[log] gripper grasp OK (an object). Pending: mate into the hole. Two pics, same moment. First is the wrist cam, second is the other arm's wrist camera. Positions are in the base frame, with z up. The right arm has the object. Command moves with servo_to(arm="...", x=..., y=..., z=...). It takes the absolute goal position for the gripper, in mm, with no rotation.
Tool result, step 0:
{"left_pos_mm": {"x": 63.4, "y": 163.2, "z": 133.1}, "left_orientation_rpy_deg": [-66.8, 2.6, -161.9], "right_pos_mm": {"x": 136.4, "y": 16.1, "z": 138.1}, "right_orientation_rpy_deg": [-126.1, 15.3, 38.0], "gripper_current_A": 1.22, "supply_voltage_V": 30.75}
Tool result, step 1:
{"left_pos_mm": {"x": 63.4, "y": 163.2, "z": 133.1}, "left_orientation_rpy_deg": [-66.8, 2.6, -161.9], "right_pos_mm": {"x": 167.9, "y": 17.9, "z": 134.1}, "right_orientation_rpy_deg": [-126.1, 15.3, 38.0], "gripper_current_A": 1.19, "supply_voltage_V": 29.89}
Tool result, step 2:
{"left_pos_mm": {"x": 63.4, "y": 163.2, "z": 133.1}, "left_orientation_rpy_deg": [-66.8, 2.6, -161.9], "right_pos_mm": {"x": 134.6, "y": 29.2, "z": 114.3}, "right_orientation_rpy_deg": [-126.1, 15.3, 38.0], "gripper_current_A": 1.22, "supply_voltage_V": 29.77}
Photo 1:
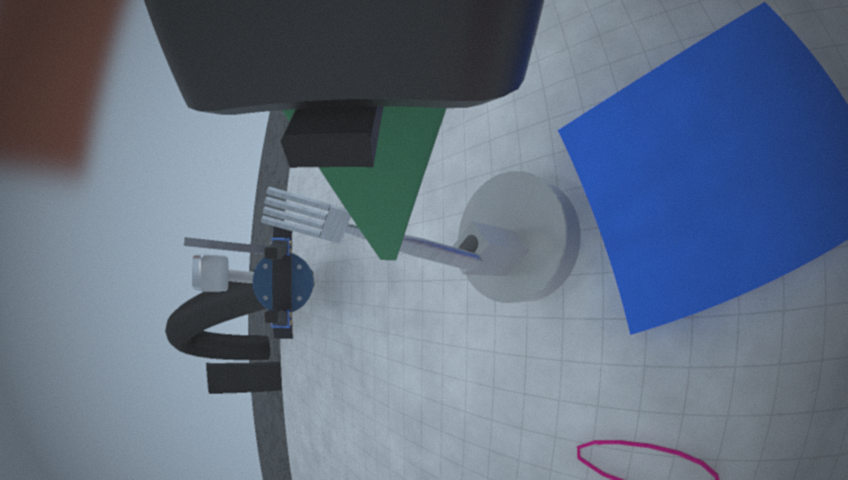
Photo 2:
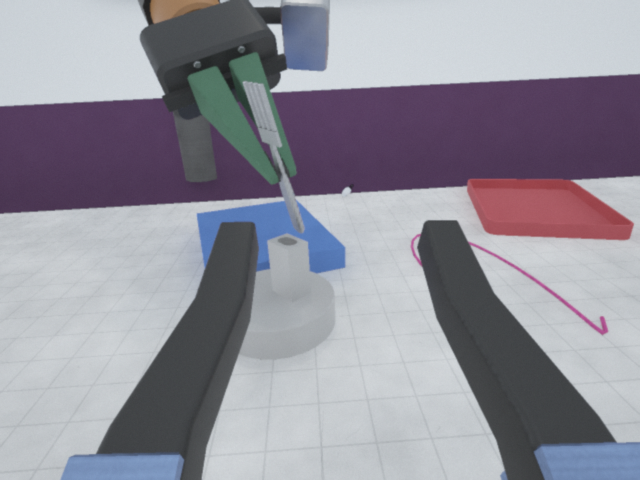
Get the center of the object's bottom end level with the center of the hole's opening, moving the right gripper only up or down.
servo_to(arm="right", x=134.6, y=29.2, z=111.6)
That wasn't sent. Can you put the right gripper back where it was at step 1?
servo_to(arm="right", x=167.9, y=17.9, z=134.1)
